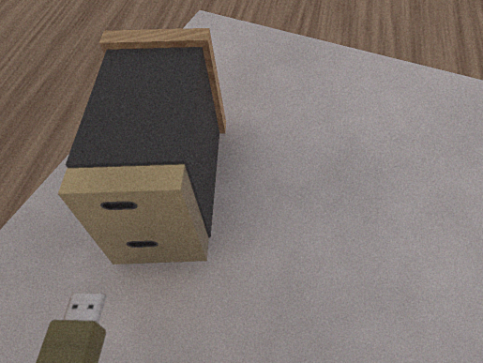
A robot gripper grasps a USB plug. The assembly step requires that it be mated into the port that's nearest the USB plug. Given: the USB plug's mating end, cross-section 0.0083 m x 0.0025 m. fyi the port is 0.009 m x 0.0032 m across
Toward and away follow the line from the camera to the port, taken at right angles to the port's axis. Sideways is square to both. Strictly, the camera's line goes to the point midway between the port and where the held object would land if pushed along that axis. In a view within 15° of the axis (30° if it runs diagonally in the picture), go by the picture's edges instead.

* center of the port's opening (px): [119, 205]
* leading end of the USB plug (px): [89, 294]
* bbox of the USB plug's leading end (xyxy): [71, 292, 106, 296]
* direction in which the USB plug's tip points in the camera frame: [0.02, -0.77, 0.63]
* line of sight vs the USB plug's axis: 73°
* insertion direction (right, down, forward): [-0.04, -0.77, 0.64]
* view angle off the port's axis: 61°
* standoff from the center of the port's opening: 27.1 mm
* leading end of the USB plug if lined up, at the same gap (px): [95, 301]
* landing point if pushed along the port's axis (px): [114, 196]
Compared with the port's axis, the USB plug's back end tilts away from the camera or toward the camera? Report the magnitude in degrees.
away, 2°
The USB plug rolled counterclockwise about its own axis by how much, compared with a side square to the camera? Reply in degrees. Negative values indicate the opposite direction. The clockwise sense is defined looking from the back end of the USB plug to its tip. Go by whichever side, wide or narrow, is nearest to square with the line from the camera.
25
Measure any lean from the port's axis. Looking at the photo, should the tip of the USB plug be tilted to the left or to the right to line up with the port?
To the left.
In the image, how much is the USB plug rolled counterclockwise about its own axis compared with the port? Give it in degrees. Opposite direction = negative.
0
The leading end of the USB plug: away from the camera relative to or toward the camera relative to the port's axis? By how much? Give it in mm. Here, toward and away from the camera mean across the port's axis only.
toward, 4.8 mm
